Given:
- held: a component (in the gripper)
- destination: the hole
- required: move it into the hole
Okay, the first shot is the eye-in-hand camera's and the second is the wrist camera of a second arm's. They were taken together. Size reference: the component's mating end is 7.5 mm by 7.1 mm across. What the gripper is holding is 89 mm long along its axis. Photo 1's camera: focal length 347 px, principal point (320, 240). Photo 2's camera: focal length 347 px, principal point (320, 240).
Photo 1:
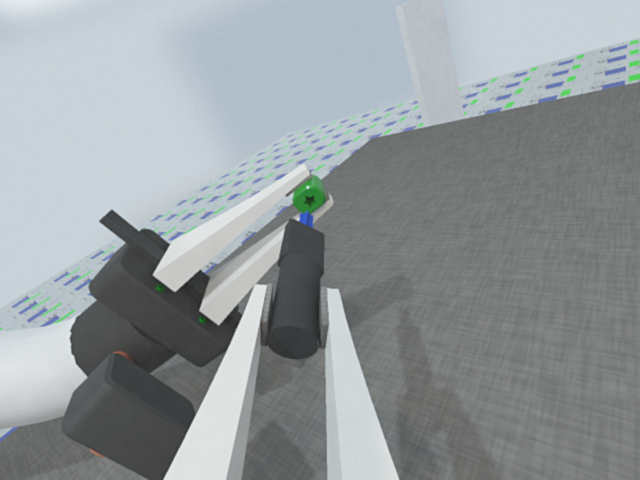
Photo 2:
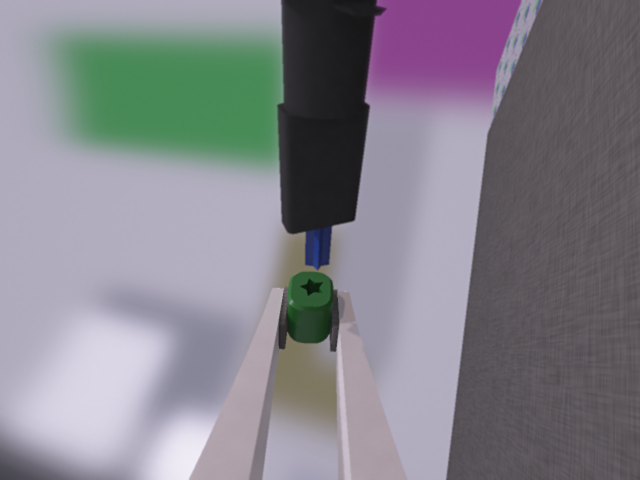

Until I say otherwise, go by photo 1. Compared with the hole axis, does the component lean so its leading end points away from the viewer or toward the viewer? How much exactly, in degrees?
Toward, 1 degree

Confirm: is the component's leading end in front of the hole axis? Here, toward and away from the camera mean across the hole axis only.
No

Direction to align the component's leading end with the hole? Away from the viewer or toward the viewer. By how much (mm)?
Toward, 2.6 mm

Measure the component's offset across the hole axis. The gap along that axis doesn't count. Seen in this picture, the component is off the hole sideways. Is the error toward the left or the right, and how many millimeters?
Toward the left, 1.7 mm

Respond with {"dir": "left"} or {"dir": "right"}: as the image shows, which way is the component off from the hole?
{"dir": "left"}

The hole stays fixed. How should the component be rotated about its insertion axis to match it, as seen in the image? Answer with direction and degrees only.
clockwise 23 degrees

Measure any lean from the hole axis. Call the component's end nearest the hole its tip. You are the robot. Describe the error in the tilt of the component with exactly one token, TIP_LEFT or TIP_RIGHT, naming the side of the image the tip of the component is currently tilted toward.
TIP_RIGHT

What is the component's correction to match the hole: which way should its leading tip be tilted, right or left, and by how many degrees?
Left, 2 degrees

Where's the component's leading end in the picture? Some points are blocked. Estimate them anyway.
(306, 216)

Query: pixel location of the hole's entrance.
(310, 201)

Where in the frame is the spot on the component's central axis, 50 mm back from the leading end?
(300, 272)

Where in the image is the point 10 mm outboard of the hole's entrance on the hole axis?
(309, 208)

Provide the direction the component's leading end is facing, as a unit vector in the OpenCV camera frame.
[0.02, -0.54, 0.84]

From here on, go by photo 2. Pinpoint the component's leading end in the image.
(316, 262)

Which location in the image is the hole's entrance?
(312, 287)

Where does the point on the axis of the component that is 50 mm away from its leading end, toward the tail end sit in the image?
(324, 94)

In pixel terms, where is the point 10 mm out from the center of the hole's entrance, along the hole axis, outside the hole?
(313, 265)

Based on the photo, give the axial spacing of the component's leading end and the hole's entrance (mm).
13.8 mm

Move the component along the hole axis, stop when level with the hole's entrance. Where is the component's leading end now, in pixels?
(314, 293)

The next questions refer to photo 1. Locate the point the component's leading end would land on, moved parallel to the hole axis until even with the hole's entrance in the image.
(307, 205)
